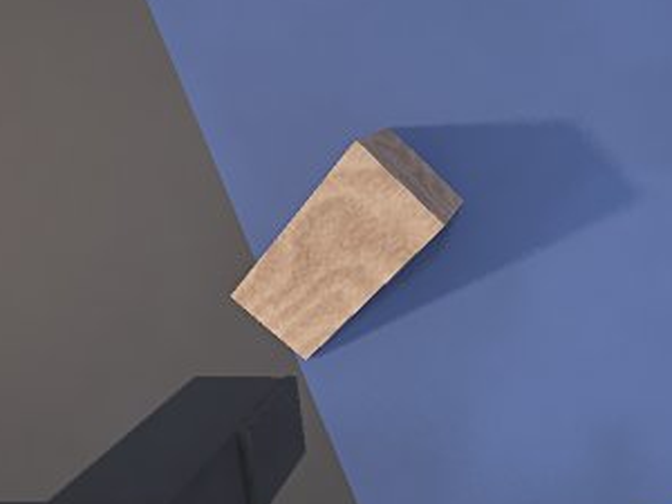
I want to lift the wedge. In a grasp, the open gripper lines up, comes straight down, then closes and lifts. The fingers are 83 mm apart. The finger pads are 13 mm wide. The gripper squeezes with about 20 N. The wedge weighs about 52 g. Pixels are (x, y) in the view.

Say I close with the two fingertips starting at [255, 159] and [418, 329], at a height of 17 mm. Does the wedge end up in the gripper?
Yes
